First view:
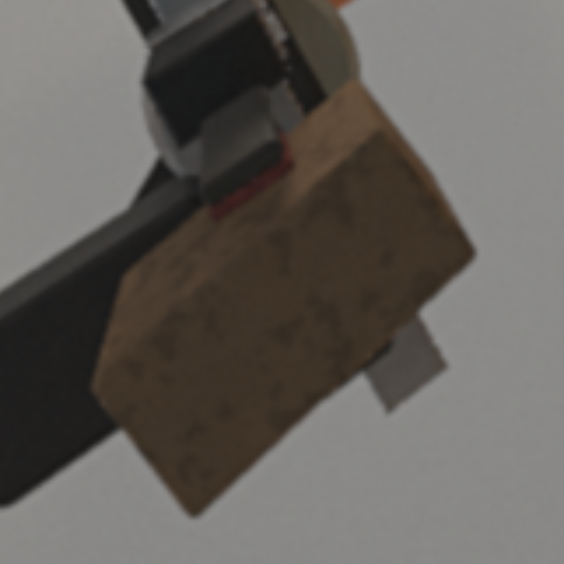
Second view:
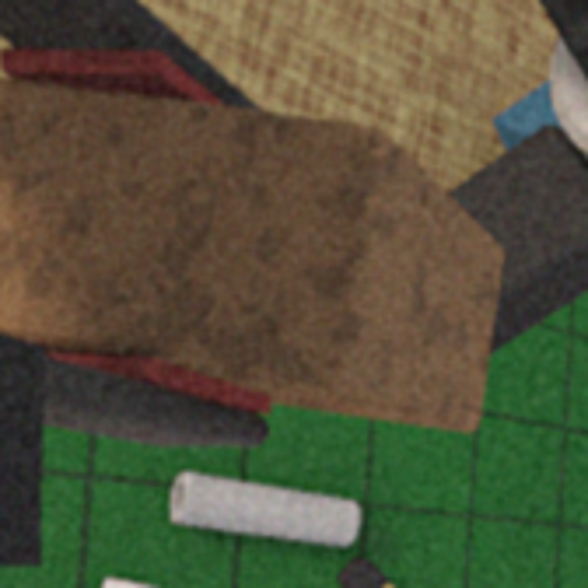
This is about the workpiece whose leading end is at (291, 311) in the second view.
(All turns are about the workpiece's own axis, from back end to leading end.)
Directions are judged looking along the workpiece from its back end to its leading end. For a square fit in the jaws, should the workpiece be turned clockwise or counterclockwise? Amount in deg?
Counterclockwise, 8 degrees
